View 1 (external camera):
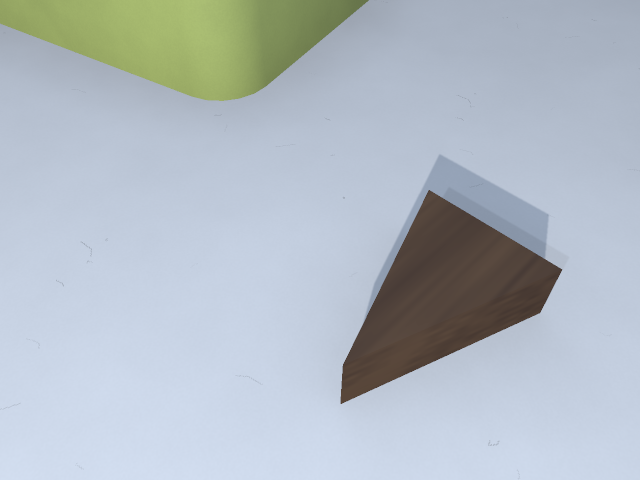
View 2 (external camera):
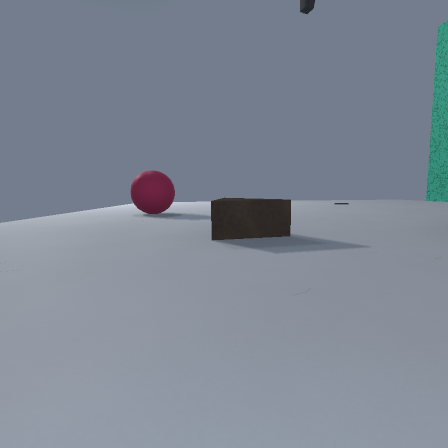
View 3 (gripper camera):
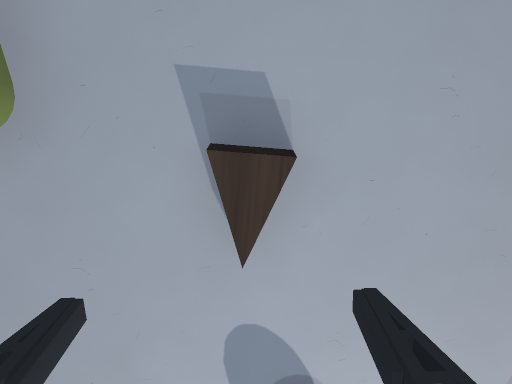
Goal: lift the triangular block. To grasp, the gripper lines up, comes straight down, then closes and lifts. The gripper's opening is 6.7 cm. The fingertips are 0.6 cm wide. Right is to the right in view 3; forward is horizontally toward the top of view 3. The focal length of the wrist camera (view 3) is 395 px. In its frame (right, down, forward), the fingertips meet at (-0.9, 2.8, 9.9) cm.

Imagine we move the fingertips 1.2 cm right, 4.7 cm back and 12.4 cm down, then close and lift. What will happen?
It's held firmly, and lifts cleanly.
